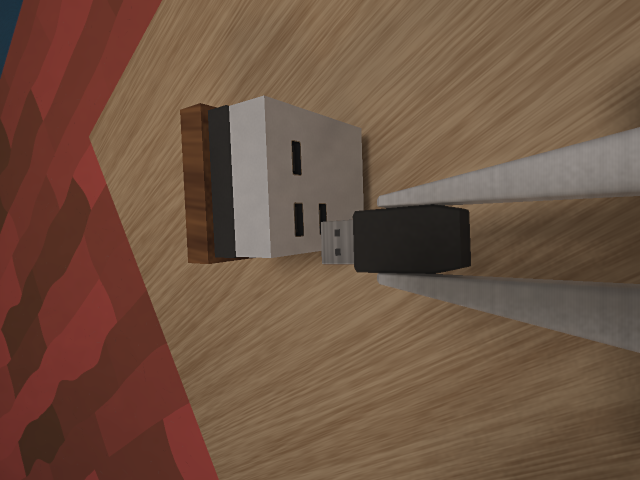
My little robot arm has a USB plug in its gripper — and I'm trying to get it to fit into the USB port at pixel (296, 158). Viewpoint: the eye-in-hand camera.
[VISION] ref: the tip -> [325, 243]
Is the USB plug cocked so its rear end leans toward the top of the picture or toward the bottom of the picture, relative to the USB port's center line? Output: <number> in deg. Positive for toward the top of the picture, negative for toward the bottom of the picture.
2.1
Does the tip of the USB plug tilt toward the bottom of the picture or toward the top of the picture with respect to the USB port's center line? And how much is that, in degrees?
2.1° down
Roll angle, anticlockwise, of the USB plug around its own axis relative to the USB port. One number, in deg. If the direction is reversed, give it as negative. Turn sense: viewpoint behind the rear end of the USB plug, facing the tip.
-3.5
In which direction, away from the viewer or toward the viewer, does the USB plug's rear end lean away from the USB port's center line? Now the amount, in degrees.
0.0°
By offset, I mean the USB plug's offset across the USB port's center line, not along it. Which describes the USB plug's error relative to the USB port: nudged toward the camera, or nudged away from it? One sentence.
It's nudged toward the camera.
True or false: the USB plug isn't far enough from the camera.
True
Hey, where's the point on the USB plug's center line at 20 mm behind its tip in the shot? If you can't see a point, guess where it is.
[389, 240]
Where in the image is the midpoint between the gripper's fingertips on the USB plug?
[382, 239]
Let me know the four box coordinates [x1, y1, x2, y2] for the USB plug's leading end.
[320, 221, 330, 264]
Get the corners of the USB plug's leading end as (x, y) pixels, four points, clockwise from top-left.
[320, 221], [329, 222], [330, 263], [321, 264]
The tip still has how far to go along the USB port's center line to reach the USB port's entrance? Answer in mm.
30 mm
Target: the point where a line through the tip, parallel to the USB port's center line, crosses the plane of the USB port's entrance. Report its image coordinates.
[251, 242]
